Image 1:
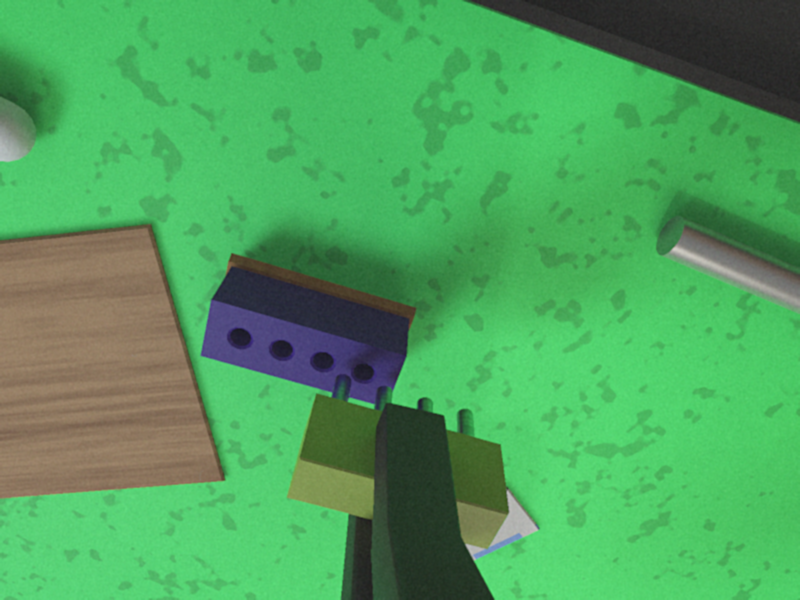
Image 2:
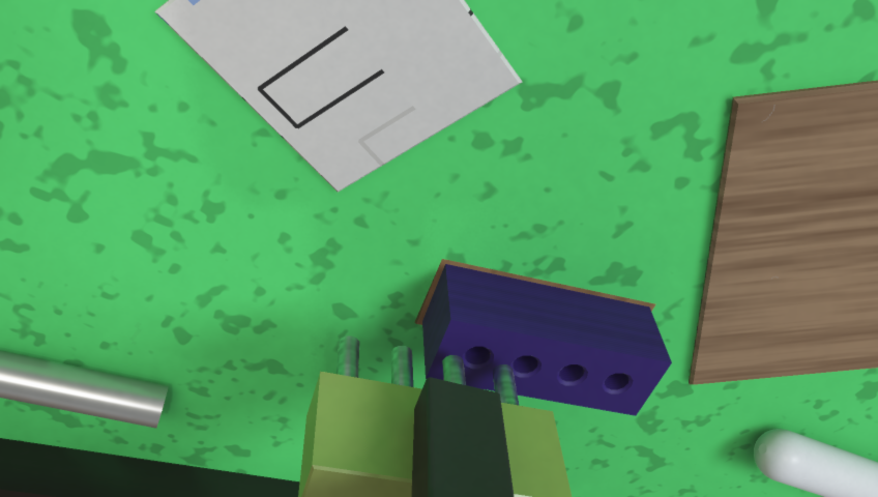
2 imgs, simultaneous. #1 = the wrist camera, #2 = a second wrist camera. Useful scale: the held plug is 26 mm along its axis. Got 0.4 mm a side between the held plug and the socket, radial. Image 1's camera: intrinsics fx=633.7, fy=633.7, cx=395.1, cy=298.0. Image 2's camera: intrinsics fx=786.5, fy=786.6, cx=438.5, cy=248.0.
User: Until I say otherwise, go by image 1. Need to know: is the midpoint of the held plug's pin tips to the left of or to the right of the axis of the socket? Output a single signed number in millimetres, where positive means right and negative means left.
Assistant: 20
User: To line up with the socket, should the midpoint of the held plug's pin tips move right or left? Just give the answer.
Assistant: Left
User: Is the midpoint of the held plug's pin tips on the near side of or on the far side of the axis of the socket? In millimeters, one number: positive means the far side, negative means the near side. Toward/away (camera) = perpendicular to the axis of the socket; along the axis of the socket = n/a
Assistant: 3
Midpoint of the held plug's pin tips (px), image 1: (404, 397)
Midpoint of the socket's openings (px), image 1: (302, 356)
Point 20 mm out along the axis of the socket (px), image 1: (279, 427)
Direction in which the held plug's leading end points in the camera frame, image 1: [0.06, -0.50, 0.86]
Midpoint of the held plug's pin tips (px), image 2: (427, 357)
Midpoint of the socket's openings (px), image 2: (549, 371)
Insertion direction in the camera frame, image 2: [-0.05, -0.61, 0.79]
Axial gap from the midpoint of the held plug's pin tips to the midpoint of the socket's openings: 3 mm
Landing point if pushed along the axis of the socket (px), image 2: (426, 344)
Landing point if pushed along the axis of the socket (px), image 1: (405, 388)
